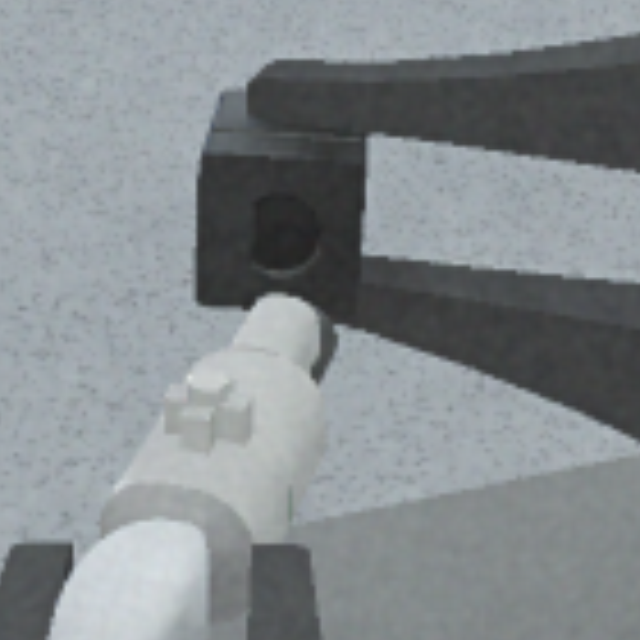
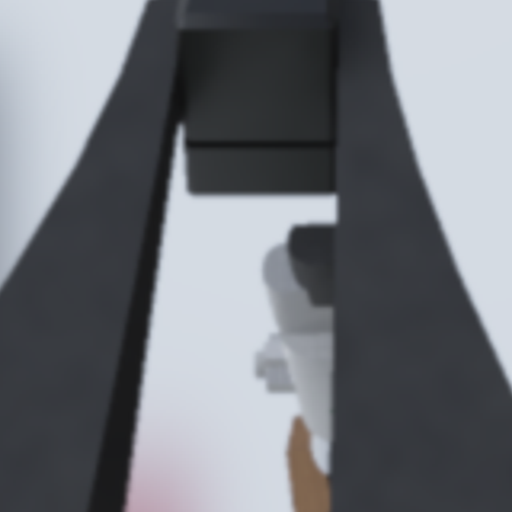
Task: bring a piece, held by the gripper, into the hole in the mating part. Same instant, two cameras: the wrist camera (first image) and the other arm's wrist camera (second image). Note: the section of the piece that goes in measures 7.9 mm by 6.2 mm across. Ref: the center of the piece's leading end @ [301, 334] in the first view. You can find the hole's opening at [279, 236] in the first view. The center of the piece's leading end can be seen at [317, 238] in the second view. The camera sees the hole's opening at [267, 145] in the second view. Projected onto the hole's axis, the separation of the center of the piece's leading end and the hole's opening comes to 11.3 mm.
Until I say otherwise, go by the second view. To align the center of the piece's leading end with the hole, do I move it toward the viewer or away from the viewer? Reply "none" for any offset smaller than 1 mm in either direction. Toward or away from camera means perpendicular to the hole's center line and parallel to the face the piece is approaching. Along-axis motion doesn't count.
away
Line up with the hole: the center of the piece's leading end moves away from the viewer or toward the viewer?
away
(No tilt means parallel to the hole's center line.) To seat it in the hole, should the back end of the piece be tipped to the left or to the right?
left
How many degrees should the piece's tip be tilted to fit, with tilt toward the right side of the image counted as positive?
7°
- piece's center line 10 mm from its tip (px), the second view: [327, 284]
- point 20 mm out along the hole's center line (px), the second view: [271, 271]
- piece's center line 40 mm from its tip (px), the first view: [165, 577]
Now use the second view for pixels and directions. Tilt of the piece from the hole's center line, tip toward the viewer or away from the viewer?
toward
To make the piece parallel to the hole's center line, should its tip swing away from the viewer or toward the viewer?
away
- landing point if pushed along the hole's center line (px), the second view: [315, 163]
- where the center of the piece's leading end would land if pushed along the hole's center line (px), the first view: [307, 289]
